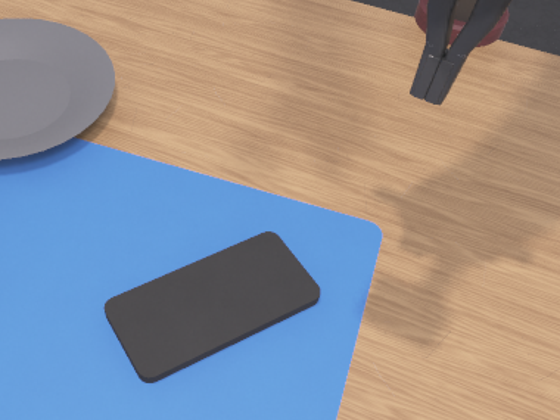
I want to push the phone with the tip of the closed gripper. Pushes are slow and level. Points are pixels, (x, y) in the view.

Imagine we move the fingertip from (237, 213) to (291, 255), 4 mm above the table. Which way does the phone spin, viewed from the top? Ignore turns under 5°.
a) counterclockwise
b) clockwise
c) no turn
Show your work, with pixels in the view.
In the view, it goes mostly right.
The center of mass is at (213, 301).
The push's line passes above the center of mass.
Pushing right, above the center of mass, turns it clockwise.
Answer: b
